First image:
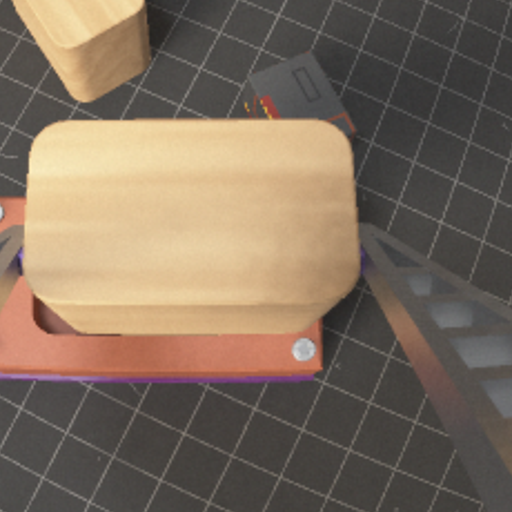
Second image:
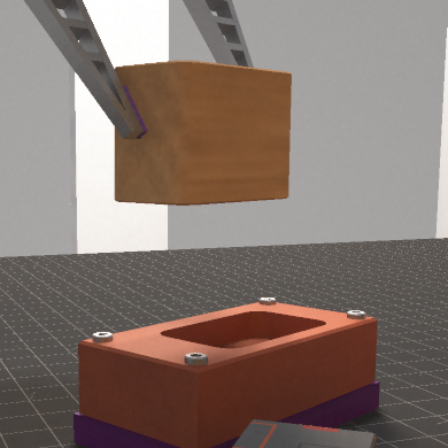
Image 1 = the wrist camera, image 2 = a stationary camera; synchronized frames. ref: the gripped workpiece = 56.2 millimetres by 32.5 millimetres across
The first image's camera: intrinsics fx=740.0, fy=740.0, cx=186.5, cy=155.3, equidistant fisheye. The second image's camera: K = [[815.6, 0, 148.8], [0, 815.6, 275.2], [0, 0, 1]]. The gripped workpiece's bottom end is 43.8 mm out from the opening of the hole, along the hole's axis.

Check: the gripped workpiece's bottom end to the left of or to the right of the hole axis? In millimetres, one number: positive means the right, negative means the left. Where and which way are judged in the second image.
-14

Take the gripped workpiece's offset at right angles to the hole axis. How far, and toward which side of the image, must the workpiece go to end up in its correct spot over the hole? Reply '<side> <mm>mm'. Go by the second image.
right 14mm

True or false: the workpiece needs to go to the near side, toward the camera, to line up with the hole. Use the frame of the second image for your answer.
False

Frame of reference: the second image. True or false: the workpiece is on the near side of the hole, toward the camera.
True

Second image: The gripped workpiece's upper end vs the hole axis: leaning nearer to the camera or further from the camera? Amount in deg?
0°

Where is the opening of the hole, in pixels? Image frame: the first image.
(134, 276)

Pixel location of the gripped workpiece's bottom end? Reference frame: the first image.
(191, 261)

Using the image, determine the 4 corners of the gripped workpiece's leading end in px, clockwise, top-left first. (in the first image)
(70, 193), (312, 192), (319, 330), (64, 331)

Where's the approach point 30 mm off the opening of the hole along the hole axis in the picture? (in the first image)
(124, 251)

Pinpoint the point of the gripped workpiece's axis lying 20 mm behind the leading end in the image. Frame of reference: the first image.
(191, 238)

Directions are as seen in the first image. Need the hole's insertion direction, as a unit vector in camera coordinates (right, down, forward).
[0.01, 0.36, 0.93]

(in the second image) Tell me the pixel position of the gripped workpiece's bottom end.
(204, 199)

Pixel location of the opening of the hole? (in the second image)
(245, 327)

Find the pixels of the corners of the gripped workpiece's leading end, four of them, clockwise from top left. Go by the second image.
(108, 201), (220, 194), (293, 198), (183, 205)

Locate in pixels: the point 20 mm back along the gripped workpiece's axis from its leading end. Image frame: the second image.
(204, 136)

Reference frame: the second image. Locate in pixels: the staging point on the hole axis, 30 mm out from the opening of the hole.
(247, 239)

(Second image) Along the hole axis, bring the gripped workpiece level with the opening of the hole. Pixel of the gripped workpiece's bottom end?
(202, 332)

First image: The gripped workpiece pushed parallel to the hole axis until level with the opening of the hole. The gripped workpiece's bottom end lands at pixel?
(191, 295)
